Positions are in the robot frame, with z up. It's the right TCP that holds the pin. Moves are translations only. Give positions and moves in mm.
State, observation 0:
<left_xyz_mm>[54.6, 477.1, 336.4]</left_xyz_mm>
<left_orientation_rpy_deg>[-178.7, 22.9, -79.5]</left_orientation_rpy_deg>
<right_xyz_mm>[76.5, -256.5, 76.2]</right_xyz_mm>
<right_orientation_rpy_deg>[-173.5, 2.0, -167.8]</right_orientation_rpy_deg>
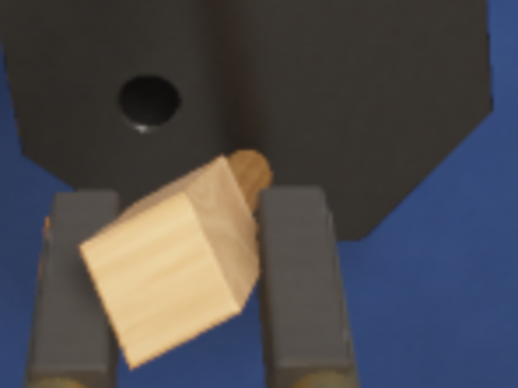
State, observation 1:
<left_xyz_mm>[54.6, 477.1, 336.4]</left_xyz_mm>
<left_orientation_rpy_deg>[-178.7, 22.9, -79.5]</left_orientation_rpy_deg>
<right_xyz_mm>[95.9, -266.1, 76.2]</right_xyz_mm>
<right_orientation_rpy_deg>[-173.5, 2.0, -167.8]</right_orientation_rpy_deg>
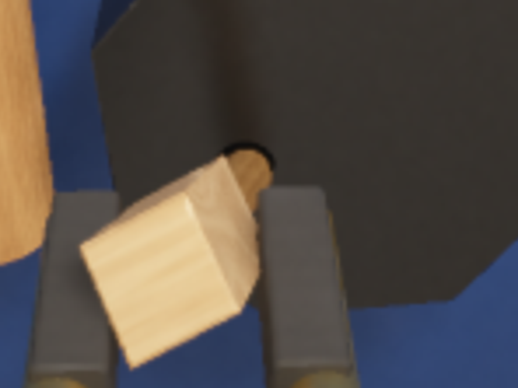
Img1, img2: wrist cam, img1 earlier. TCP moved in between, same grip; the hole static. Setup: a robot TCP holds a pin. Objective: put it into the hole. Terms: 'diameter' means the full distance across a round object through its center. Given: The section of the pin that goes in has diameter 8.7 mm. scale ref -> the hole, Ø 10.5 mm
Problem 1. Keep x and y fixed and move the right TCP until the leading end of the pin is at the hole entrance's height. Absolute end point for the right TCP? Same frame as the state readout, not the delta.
[95.9, -266.1, 74.0]
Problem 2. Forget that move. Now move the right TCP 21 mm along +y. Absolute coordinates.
[95.9, -245.1, 76.2]
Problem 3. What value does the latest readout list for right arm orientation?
[-173.5, 2.0, -167.8]
